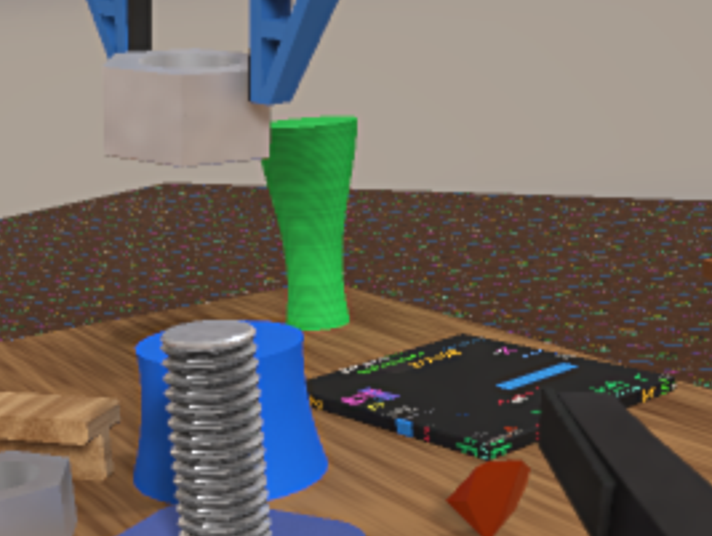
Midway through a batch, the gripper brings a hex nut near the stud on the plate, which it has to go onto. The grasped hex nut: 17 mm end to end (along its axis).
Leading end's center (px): (190, 147)
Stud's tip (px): (207, 330)
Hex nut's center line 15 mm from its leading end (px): (189, 71)
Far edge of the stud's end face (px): (206, 320)
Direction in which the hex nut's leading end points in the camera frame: [-0.01, 0.92, 0.40]
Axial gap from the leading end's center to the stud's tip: 36 mm
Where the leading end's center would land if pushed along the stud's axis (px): (205, 318)
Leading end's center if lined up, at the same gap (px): (191, 152)
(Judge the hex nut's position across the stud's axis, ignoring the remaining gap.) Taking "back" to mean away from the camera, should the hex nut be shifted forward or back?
forward
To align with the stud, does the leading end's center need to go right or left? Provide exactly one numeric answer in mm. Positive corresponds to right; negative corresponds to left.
0
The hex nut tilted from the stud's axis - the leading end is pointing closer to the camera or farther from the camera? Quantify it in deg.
Farther, 6.1°
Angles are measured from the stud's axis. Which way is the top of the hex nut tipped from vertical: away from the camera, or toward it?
toward
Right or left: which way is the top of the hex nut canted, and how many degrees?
Right, 4.9 degrees
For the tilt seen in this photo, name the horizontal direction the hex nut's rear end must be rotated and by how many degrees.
Left, 4.9°
